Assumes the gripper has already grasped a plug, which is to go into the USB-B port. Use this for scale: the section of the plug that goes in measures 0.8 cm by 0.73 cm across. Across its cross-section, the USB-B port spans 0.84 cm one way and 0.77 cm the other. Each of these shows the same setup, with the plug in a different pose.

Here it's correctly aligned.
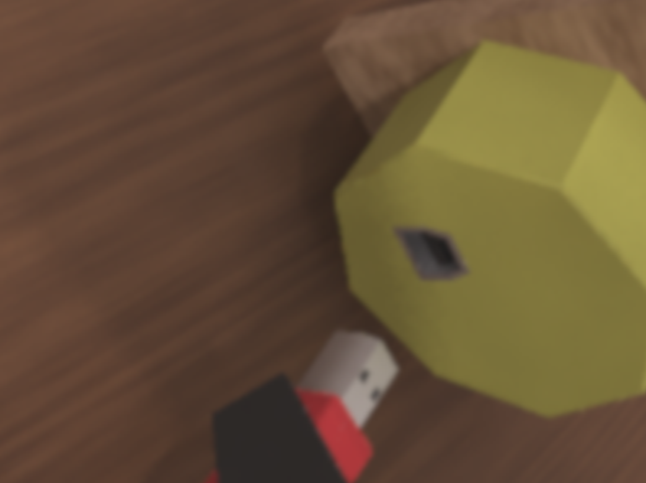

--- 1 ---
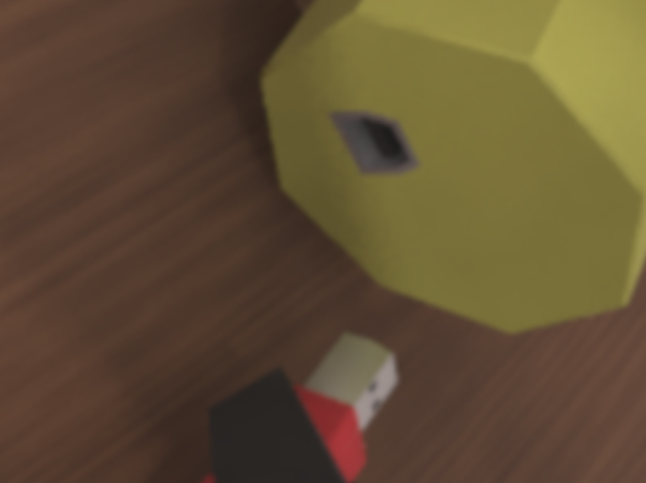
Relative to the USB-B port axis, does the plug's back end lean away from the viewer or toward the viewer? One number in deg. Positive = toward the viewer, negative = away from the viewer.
+4.9

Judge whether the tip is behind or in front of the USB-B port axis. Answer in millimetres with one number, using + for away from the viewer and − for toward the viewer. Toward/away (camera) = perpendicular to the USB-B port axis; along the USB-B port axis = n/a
+25.4

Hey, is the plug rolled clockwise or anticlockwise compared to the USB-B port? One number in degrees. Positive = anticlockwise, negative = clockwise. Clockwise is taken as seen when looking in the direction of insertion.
-13.4

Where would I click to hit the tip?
(372, 358)

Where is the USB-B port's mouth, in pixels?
(376, 143)

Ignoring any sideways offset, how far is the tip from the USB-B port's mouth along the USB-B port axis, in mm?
12.3 mm
